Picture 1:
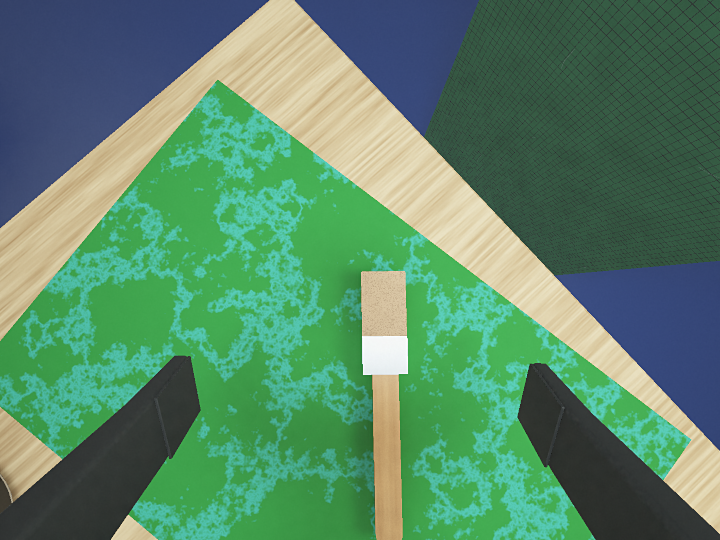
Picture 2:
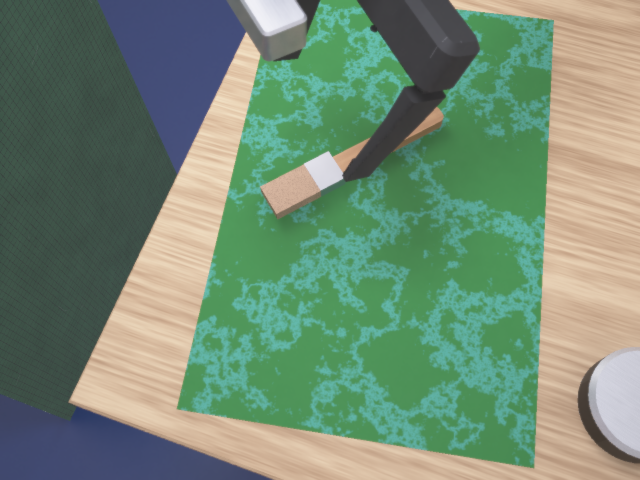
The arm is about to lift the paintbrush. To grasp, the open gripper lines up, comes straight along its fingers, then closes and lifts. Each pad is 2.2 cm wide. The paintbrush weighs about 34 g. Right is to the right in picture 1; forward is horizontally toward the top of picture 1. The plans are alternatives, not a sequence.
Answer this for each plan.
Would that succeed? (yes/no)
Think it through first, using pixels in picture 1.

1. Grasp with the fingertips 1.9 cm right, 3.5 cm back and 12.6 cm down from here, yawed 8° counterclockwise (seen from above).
Open fingertips: (309, 399) and (464, 379)
Their height above the table: 1.2 cm
Way in: clear.
The fingers overlap it by 0.5 cm from their tips.
Width at the pads: 1.8 cm
Once gripped, the pads press on it about 10° from head-on.
Weight: about 34 g
Center of mass: (385, 385)
The pads can hold that.
Answer: yes

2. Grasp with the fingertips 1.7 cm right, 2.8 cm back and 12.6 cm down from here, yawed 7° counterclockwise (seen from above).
Open fingertips: (307, 387) and (463, 371)
Their height above the table: 1.2 cm
Way in: clear.
The fingers overlap it by 0.5 cm from their tips.
Width at the pads: 1.8 cm
Once gripped, the pads press on it about 5° from head-on.
Weight: about 34 g
Center of mass: (385, 385)
The pads can hold that.
Answer: yes
